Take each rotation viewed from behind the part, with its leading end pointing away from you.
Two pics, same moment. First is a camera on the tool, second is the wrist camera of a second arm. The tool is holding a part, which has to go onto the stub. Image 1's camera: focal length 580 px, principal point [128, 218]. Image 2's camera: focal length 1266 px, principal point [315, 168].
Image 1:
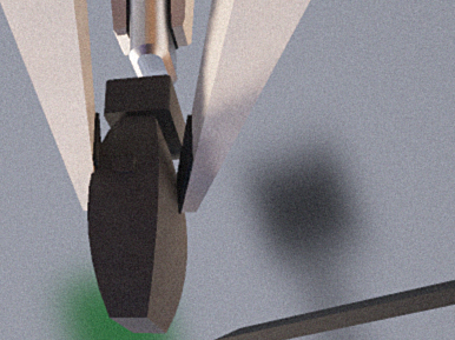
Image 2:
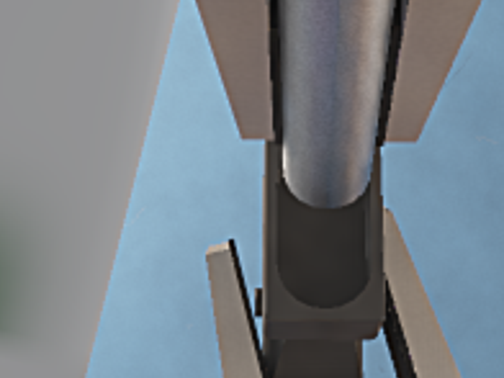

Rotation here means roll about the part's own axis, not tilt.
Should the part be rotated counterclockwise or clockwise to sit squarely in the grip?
clockwise
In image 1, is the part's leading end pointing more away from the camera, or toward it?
away
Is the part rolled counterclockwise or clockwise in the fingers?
counterclockwise
